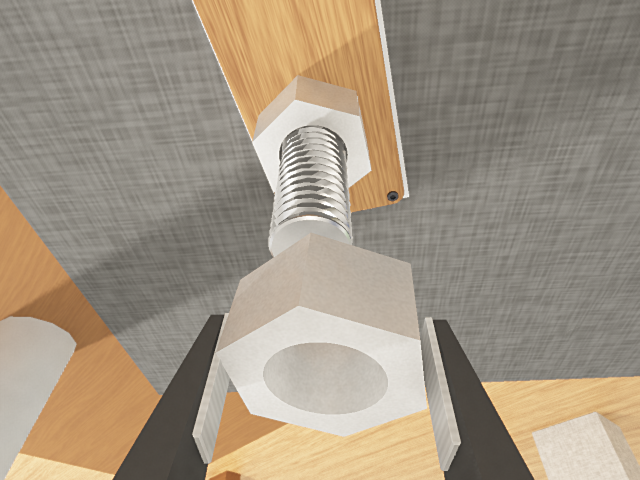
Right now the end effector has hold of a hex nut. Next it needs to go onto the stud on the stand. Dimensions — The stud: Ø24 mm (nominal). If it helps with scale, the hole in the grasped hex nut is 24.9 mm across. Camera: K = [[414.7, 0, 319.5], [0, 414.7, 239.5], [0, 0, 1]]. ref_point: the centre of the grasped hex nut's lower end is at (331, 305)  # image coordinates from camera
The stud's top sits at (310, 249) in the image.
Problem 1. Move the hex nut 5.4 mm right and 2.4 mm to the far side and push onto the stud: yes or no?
No. That move goes the wrong way. Swing the hex nut's tail end 5° right and 5° to the far side, pivoting on its leading end. Move the hex nut 5.4 mm left and 2.4 mm to the far side. Then slide it straight on.

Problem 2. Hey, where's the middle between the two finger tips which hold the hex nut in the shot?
(327, 329)

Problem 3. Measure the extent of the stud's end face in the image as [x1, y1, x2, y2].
[271, 219, 349, 275]

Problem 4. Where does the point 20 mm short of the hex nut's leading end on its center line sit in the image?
(325, 379)

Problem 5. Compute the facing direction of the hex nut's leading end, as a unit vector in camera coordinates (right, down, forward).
[0.09, -0.62, 0.78]

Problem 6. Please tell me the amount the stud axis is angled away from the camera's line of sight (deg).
45°

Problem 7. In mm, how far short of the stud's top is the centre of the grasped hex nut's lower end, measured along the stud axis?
21.2 mm

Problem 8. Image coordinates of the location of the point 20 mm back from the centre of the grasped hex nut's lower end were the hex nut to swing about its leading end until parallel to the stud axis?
(333, 384)
